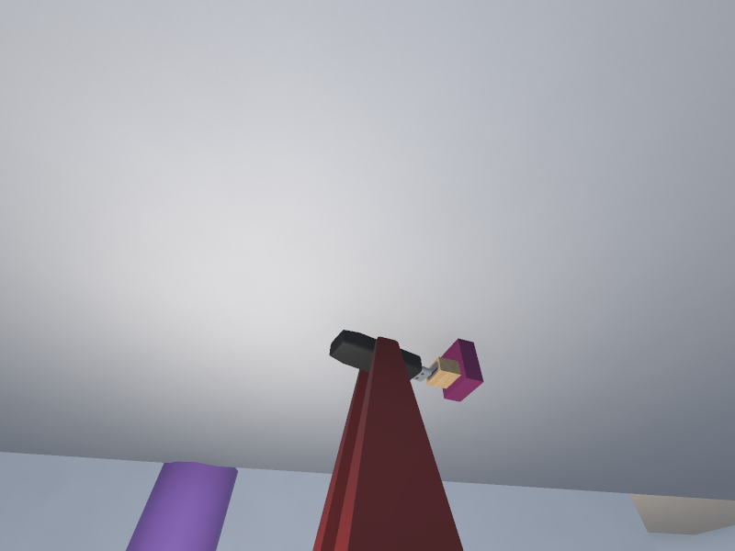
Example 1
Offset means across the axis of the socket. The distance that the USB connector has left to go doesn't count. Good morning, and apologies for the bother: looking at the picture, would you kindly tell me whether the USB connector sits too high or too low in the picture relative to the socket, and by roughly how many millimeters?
Too low, by 2.4 mm
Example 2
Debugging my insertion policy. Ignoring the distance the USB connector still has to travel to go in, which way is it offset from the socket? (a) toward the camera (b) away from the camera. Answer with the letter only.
a
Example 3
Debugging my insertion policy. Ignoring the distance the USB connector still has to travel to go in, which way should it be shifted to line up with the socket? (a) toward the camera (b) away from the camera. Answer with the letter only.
b
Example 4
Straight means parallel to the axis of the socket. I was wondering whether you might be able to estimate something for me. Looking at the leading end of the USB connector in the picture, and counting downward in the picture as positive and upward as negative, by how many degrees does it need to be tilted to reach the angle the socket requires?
-6°
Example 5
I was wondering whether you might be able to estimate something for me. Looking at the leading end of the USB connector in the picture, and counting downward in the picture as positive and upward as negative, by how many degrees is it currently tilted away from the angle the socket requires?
+6°
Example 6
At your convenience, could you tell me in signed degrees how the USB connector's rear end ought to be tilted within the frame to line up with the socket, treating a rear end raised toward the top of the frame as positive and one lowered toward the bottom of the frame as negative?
-6°
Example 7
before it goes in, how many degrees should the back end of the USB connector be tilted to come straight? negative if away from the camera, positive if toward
-10°
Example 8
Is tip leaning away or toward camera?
away
